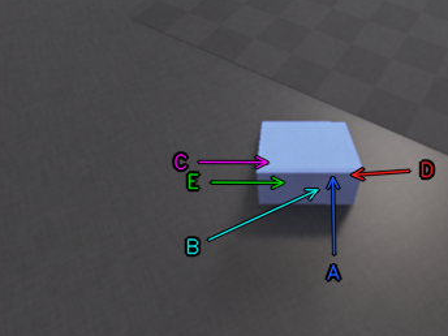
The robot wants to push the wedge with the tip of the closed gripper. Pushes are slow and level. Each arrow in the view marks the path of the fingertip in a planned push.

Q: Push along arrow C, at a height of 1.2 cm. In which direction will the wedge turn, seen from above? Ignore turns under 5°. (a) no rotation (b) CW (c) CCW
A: a
